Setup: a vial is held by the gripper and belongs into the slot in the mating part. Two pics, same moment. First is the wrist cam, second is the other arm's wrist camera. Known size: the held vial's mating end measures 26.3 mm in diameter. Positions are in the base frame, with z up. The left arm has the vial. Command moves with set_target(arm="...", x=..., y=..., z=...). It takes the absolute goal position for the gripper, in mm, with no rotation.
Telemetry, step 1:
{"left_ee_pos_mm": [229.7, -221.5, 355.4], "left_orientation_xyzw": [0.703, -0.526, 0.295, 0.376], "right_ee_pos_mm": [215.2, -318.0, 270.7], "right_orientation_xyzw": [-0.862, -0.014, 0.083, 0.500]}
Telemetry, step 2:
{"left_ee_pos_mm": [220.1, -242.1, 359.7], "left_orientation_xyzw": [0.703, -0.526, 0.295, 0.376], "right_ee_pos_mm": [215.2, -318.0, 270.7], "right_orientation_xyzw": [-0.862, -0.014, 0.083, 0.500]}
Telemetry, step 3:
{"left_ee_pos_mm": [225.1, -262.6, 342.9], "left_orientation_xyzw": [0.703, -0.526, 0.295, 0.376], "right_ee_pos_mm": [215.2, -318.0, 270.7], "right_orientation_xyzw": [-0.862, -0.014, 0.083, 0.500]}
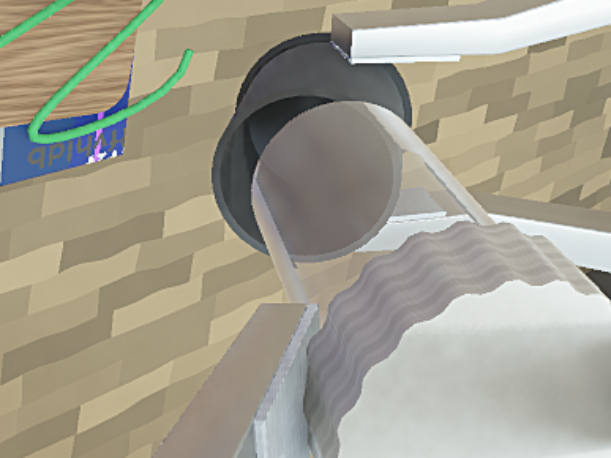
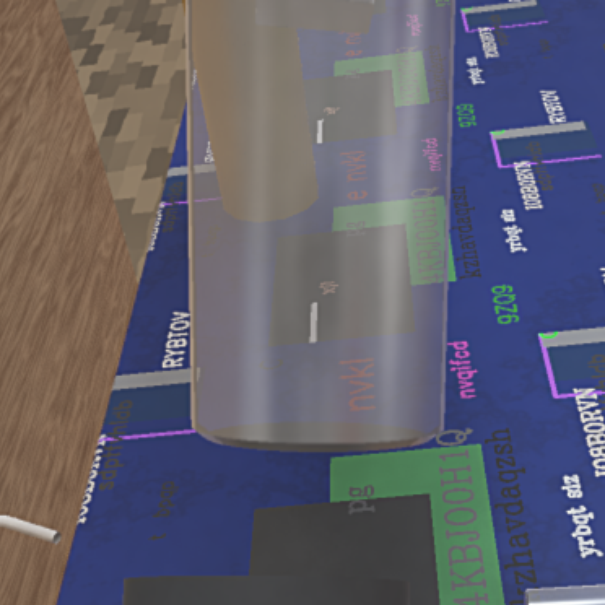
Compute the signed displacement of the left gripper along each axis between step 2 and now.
[5.0, -20.5, -16.8]
